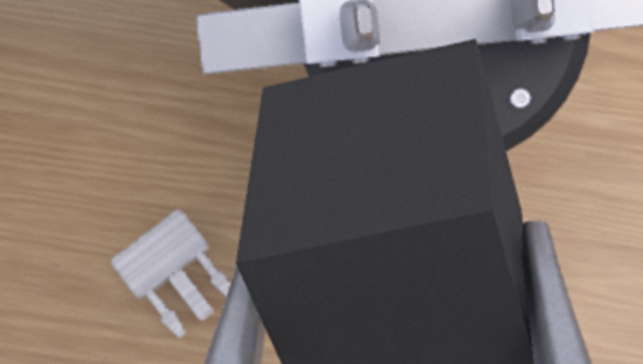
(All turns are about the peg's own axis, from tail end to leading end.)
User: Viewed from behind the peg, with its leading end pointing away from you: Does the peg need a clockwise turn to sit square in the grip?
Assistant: Yes
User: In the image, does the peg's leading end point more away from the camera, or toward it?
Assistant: Away
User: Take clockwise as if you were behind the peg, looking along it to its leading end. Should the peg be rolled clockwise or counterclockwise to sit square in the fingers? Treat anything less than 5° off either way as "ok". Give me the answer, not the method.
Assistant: Clockwise
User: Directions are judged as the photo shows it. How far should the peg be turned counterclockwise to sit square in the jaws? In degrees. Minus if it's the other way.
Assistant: -15
